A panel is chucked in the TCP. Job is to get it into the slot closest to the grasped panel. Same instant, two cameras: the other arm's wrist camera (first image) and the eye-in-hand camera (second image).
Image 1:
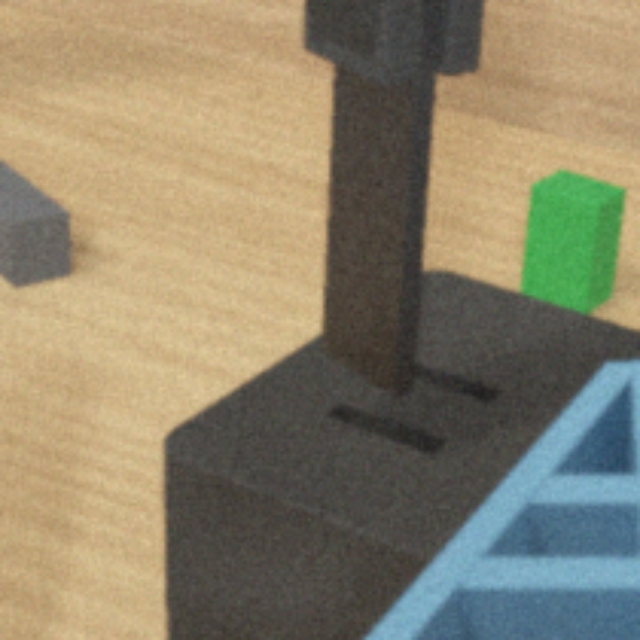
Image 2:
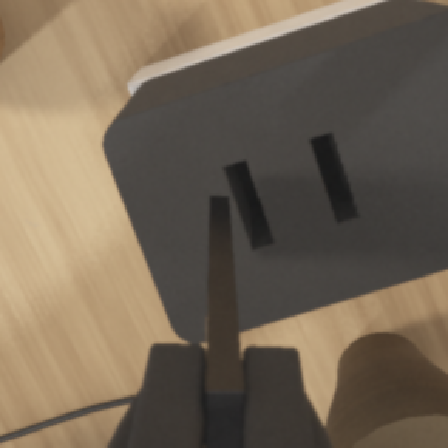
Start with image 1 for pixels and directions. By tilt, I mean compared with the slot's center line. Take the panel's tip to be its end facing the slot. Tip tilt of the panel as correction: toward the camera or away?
As correction, the tip should be tilted 3° away from the camera.

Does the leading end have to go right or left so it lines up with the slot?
Right

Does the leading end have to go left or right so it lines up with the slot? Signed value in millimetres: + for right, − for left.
3.6

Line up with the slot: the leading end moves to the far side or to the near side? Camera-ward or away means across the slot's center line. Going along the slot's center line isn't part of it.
Far side

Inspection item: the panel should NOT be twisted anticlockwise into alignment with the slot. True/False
False

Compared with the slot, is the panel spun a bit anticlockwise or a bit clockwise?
clockwise
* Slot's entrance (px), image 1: (386, 427)
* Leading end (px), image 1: (366, 371)
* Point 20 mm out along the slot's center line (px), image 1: (393, 315)
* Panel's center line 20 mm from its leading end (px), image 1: (373, 248)
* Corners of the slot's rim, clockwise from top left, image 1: (326, 414), (343, 401), (447, 439), (431, 453)
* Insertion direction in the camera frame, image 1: [-0.11, 0.90, 0.42]
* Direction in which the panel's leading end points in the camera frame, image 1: [-0.11, 0.92, 0.38]
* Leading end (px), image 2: (218, 241)
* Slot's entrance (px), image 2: (249, 206)
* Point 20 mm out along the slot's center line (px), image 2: (251, 248)
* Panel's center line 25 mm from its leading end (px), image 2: (219, 306)
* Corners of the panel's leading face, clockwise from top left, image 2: (209, 195), (229, 195), (226, 286), (207, 286)
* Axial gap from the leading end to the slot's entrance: 13.1 mm
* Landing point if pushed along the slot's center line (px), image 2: (219, 214)
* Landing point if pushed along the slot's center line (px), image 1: (362, 445)

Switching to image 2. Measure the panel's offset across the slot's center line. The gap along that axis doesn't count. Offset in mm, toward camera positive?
-2.0 mm

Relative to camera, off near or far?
Far
